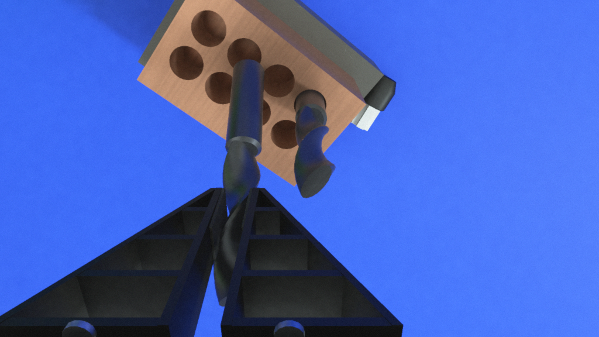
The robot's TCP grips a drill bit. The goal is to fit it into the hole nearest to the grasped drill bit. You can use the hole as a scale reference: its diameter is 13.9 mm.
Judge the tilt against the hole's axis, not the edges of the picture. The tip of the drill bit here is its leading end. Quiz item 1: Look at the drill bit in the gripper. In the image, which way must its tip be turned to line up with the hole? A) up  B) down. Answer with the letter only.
B
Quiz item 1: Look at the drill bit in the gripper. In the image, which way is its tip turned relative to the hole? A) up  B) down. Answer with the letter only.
A
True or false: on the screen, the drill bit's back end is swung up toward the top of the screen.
False
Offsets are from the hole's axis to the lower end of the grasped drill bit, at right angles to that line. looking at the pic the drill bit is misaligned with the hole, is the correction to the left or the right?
to the left
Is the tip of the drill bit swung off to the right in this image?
No.
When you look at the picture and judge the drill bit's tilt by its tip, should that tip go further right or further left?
The tip should go further right.
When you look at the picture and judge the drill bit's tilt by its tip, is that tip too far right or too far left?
The tip is too far left.
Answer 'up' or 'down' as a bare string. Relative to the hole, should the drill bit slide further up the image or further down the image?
up
